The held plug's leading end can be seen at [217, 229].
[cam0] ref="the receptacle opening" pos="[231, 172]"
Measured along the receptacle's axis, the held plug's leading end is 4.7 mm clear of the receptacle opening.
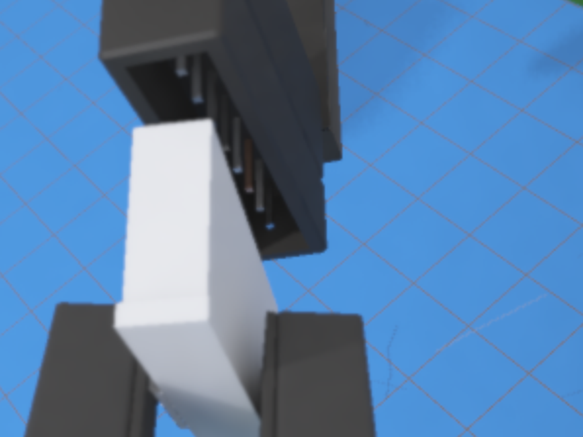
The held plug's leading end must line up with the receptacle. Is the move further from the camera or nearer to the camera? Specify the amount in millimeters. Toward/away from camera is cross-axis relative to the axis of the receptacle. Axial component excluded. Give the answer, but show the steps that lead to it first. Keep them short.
Leading end at [217, 229], receptacle at [231, 172]
Gap along the axis ≈ 4.7 mm
Pushed straight in, it lands at [217, 189]
Its miss has a component of 16.8 px further from the camera
Scale that way ≈ 5.14 px/mm
Offset = 16.8 / 5.14 = 3.3 mm
Final answer: Nearer, 3.3 mm

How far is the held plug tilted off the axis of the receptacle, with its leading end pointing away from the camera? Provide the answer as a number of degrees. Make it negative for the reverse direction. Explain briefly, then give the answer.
If it were straight, the held plug would be seen about 62° from end-on
It's seen about 60° from end-on
Its back end leans 62 - 60 = 2° nearer to the camera, so its leading end points further from the camera
Final answer: 2

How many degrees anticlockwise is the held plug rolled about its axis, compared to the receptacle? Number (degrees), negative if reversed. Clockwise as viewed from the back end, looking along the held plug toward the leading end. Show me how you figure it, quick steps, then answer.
Across its leading end, its midline runs from [184, 232] to [249, 226]
Matched to the receptacle, that would run from [185, 234] to [249, 225]
So it's rolled about 6° clockwise
Final answer: -6

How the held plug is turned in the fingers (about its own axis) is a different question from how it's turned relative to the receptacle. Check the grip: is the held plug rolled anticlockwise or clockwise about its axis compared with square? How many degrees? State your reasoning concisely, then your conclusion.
Across its leading end, its midline runs from [184, 232] to [249, 226]
Square in the fingers, that would run from [183, 229] to [250, 230]
So it's rolled about 12° anticlockwise
Final answer: Anticlockwise, 12 degrees

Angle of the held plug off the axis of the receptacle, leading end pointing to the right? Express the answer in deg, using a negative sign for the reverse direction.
1

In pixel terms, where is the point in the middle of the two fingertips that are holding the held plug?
[210, 344]

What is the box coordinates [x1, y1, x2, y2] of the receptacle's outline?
[124, 50, 309, 257]

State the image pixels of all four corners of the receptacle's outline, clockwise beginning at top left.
[124, 66], [207, 50], [309, 248], [248, 257]

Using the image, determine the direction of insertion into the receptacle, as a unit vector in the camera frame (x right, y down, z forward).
[-0.02, -0.92, 0.40]

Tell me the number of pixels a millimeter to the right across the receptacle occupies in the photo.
10.0

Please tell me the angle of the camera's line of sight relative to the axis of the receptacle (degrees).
58 degrees

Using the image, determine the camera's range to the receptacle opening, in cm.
9.9 cm

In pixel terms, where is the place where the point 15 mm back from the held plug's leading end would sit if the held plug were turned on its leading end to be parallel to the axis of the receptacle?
[216, 369]
